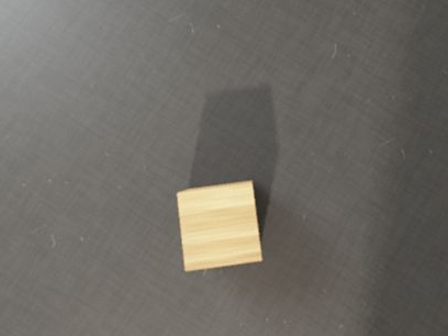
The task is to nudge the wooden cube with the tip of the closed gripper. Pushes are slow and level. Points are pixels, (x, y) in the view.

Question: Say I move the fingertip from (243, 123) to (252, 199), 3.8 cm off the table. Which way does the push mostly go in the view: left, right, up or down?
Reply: down

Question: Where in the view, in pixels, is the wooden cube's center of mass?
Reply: (221, 221)

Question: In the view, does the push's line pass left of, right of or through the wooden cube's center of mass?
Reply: Right of it

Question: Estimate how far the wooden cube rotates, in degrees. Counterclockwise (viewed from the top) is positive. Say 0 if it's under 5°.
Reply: -20
